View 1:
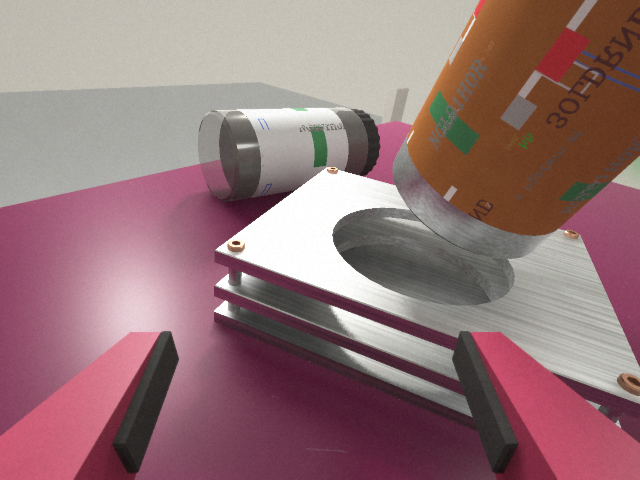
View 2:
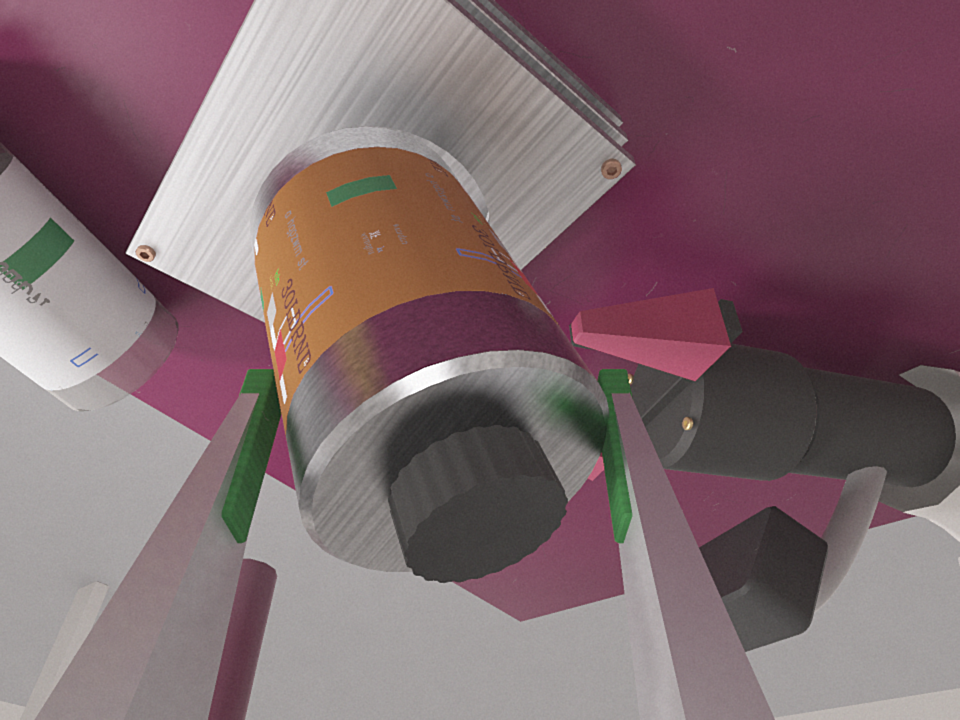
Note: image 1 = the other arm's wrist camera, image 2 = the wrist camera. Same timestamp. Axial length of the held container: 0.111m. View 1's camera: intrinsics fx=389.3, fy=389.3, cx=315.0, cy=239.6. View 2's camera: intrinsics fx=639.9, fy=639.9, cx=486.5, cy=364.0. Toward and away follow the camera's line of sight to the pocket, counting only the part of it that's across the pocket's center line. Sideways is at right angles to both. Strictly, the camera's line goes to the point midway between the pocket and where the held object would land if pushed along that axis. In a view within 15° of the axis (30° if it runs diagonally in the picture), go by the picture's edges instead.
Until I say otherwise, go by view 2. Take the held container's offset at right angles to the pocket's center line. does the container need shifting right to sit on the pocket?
yes
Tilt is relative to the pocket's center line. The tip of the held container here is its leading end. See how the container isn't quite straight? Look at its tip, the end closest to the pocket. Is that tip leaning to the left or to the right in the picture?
Left
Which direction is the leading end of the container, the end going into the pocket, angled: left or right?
left
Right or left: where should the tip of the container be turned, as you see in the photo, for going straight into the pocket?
right
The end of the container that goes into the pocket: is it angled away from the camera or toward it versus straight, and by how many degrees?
Away from the camera, 9.1°
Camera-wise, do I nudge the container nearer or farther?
farther
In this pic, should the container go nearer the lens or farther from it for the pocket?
Farther
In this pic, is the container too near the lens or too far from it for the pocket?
Too near
